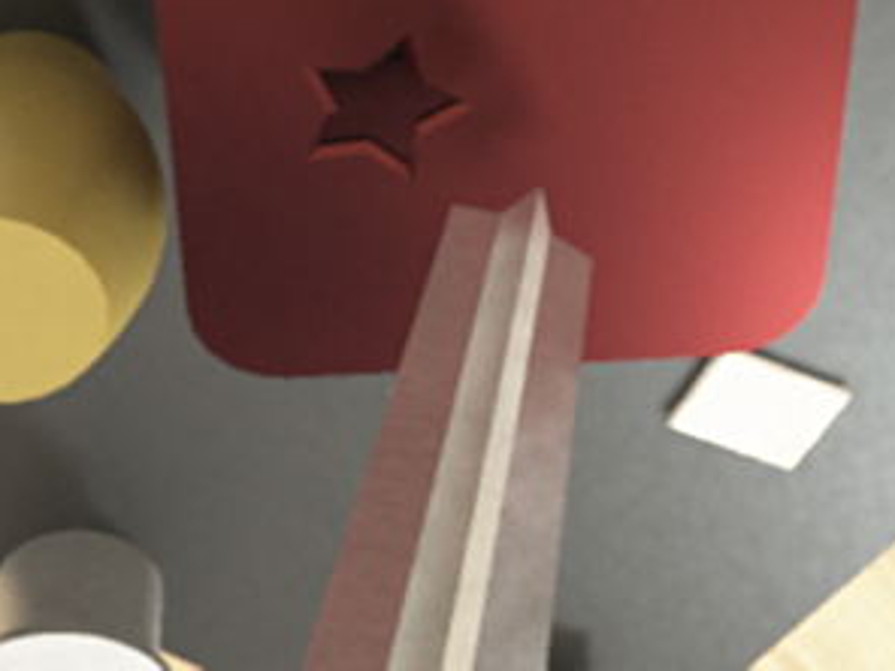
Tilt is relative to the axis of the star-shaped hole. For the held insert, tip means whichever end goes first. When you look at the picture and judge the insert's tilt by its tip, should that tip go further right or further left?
The tip should go further left.
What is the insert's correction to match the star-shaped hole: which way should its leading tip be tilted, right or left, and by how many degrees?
Left, 10 degrees
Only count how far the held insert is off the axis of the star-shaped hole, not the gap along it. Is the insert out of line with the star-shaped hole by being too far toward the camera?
No
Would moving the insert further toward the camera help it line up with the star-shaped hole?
Yes
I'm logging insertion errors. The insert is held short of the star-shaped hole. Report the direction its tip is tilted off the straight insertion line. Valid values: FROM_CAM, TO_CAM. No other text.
FROM_CAM
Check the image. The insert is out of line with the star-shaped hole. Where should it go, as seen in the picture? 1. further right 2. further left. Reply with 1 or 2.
2
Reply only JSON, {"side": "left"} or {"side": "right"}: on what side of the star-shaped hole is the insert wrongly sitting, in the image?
{"side": "right"}
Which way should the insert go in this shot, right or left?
It should go left.
